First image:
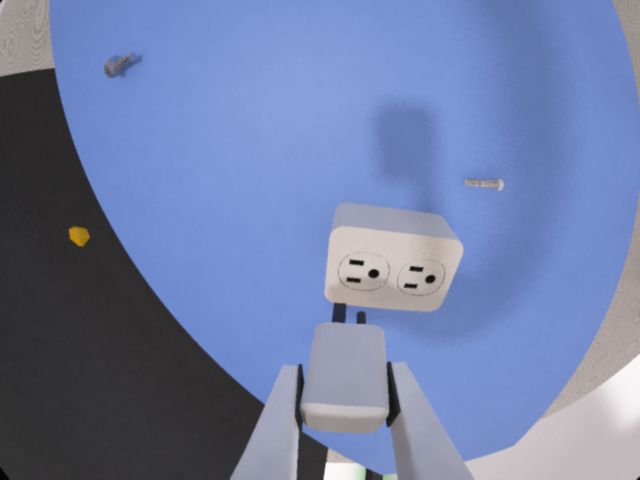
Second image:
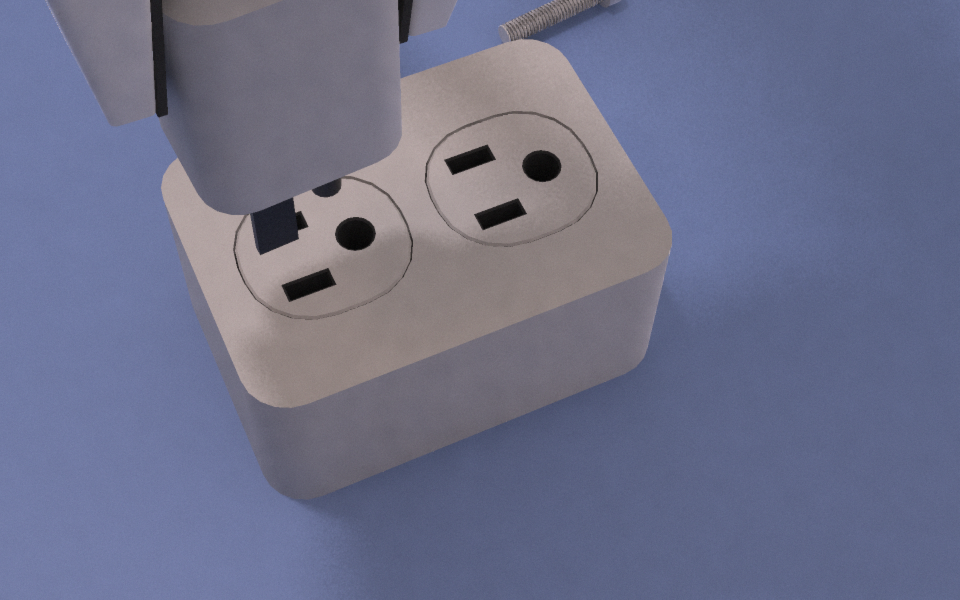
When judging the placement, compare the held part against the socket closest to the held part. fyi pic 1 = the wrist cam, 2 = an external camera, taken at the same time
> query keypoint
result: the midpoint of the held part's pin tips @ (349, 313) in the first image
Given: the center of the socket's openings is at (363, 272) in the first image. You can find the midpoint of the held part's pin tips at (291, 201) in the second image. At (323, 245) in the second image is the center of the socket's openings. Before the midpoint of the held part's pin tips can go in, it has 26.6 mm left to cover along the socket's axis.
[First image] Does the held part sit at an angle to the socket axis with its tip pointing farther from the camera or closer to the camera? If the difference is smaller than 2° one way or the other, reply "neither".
neither
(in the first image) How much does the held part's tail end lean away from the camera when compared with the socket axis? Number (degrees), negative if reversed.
-1
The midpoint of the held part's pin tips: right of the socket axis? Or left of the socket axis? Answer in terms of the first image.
left
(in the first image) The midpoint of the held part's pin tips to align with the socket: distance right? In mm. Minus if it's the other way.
7.2
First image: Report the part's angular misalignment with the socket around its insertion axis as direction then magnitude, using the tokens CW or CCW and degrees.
CCW 4
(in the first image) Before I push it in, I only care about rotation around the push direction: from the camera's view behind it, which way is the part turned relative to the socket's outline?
Counterclockwise
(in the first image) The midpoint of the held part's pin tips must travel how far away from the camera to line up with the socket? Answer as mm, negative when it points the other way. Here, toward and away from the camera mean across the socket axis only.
-6.5
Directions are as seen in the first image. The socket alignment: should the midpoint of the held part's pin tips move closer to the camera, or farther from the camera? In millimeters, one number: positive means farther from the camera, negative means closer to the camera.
-6.5
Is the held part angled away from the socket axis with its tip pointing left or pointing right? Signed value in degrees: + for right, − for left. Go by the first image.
-1
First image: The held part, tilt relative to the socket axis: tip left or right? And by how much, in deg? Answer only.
left, 1°
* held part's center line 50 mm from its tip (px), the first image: (344, 402)
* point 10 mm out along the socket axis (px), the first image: (364, 283)
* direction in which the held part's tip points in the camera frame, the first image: [0.11, -0.45, 0.89]
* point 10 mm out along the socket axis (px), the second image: (319, 212)
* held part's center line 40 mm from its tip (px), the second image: (266, 20)
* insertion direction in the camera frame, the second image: [-0.02, 0.52, 0.86]
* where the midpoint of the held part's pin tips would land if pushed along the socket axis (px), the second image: (304, 292)
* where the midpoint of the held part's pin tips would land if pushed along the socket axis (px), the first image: (351, 281)
